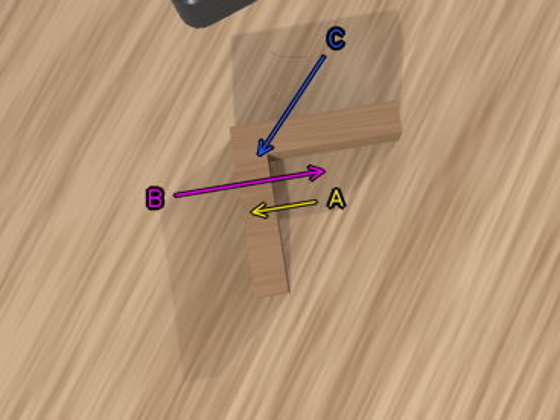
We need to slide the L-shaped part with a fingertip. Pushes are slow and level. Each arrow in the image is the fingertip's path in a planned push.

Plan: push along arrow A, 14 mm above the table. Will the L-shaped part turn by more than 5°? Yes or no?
Yes
